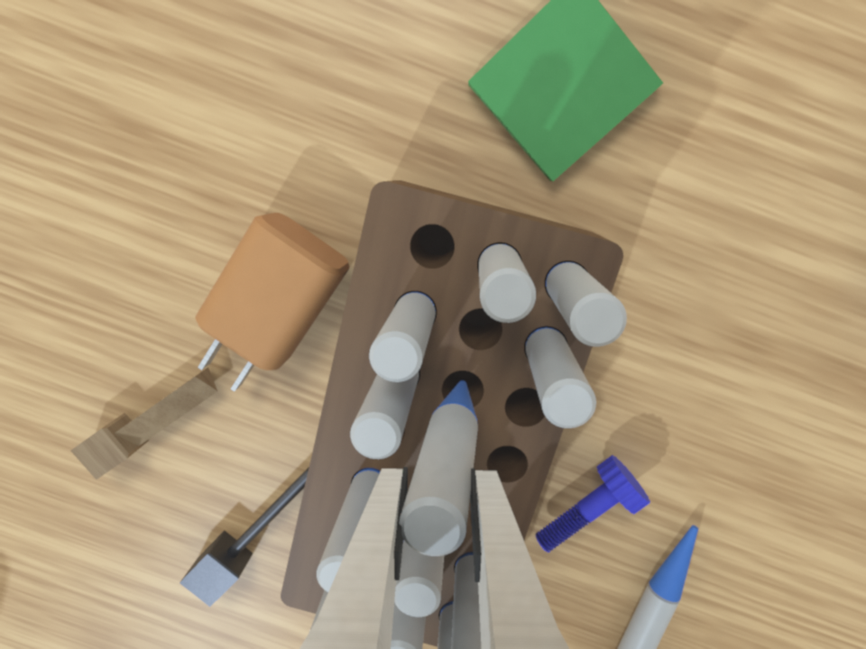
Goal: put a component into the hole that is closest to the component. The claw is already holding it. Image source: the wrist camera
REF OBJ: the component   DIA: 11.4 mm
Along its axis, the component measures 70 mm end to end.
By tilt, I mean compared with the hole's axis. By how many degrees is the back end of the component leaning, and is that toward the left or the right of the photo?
3°, toward the left.
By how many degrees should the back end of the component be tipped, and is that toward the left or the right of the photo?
3°, toward the right.
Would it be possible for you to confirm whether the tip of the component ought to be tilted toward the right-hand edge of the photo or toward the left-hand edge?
It ought to be tilted toward the left-hand edge.
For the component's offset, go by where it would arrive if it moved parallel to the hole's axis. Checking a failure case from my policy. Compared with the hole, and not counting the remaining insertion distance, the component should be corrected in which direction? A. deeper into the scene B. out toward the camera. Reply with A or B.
A
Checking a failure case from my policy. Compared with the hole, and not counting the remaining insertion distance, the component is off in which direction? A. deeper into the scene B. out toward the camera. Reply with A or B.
B
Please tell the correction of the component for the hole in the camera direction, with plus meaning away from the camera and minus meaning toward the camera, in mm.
+3 mm
